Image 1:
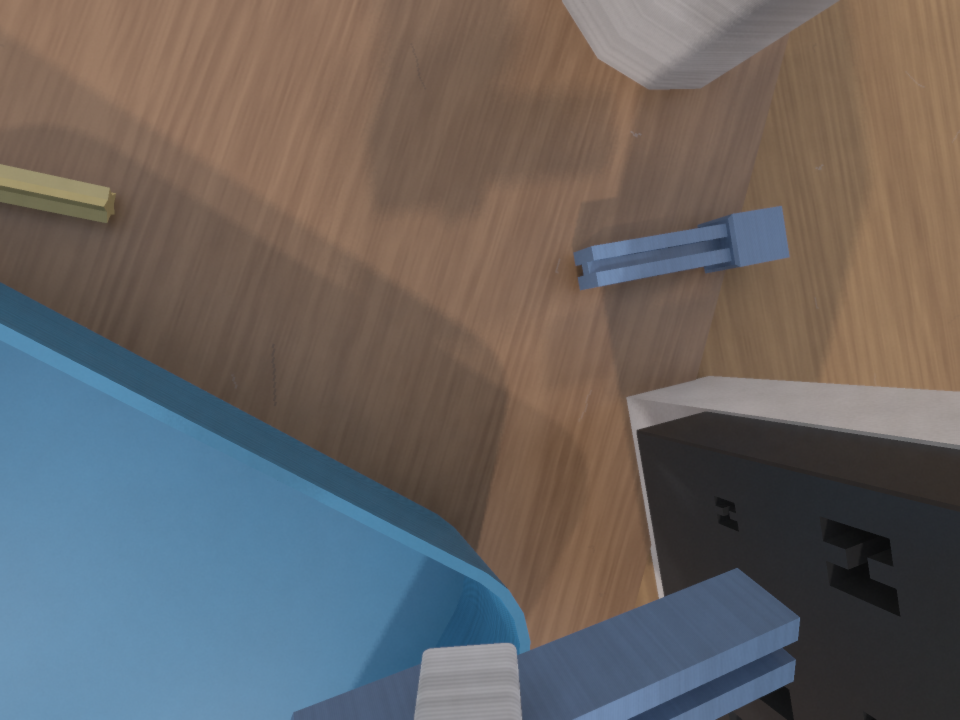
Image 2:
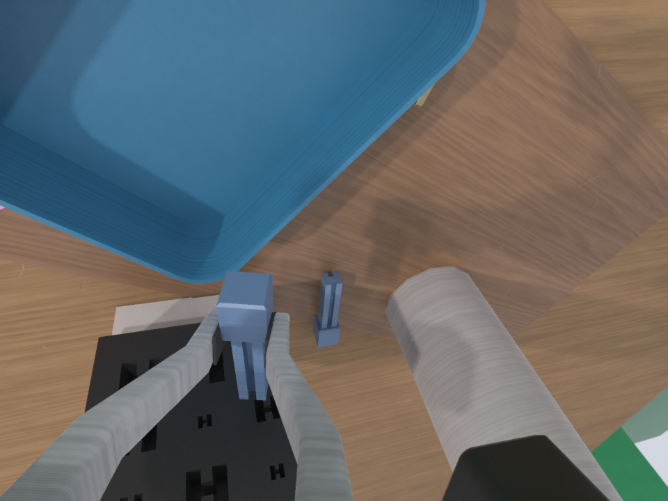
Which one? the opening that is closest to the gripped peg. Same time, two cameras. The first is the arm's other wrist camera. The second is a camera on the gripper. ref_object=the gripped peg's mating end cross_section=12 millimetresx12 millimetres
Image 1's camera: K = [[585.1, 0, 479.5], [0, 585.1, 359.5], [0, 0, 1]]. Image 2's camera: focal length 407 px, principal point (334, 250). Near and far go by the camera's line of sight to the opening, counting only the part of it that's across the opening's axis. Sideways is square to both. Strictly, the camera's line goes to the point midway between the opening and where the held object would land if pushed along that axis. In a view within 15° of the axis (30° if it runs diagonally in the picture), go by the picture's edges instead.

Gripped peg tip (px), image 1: (764, 622)
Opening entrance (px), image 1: (857, 563)
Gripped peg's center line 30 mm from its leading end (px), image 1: (596, 696)
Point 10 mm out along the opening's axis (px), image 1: (808, 583)
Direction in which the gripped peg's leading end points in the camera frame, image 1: [0.93, -0.21, 0.31]
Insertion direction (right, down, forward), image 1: [0.94, -0.20, 0.29]
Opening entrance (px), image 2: (267, 408)
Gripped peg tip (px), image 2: (254, 387)
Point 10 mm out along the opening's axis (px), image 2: (267, 398)
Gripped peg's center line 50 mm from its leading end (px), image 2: (248, 322)
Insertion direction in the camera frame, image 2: [-0.09, 0.74, 0.66]
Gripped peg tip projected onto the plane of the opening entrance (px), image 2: (256, 405)
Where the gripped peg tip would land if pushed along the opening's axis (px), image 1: (845, 589)

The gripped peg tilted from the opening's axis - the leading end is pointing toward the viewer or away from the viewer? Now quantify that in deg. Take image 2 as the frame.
Away, 1°

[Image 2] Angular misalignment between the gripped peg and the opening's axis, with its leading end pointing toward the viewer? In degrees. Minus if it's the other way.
-1

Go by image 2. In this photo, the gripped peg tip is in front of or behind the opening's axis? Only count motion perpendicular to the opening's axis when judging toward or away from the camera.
Behind

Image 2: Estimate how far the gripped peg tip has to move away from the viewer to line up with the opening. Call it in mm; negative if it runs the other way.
-3

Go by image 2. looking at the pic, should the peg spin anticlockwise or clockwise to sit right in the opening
anticlockwise

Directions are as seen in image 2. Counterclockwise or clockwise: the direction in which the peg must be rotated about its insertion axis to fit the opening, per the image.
counterclockwise

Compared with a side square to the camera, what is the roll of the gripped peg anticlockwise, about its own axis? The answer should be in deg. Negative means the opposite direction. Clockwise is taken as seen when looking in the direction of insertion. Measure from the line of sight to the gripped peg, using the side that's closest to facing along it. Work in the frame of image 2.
-14

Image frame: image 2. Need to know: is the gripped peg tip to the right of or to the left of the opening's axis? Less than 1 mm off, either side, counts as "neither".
Left

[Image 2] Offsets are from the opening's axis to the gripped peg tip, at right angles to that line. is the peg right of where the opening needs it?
no

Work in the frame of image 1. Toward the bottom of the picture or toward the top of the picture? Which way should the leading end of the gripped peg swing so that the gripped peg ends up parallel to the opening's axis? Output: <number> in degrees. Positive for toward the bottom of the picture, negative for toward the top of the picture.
+1

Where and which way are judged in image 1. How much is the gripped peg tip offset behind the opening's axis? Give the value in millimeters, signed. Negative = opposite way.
+6

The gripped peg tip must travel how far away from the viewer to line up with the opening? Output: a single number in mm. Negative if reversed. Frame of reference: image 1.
-6
